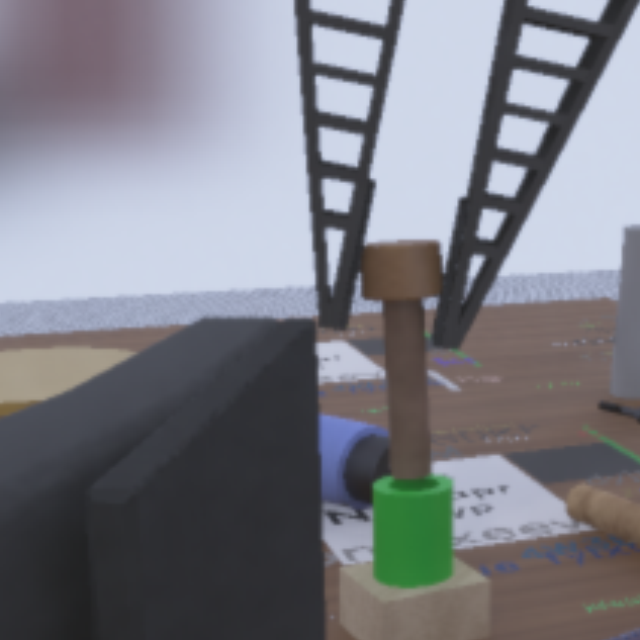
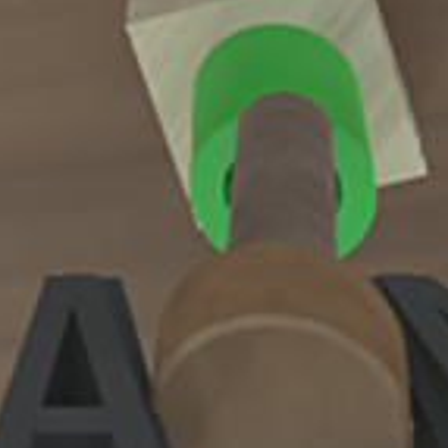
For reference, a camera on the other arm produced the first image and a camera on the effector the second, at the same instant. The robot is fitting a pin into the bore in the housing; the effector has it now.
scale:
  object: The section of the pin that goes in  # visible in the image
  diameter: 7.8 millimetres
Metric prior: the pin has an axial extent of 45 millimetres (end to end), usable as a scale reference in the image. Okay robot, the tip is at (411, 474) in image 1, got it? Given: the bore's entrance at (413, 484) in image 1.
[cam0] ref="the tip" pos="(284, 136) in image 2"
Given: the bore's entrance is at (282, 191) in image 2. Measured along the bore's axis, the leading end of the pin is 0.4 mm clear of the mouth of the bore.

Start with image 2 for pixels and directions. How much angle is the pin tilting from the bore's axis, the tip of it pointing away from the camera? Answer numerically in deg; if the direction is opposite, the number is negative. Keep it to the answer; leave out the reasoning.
3
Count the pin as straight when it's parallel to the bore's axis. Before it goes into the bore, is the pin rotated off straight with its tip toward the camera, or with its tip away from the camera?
It's rotated with its tip away from the camera.
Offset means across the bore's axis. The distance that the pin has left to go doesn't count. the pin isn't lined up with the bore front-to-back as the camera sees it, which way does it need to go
back, away from the camera
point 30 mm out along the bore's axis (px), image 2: (297, 405)
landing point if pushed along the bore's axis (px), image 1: (411, 476)
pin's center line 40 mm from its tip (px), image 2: (278, 397)
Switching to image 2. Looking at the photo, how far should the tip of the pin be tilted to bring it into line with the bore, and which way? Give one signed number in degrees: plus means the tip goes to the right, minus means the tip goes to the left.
-2°
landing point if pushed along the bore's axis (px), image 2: (284, 133)
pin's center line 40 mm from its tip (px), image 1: (401, 266)
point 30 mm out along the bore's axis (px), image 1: (413, 326)
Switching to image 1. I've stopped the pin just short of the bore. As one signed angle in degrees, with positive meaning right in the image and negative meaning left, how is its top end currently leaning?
-3°
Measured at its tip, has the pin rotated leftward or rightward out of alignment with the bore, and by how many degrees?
Rightward, 3°
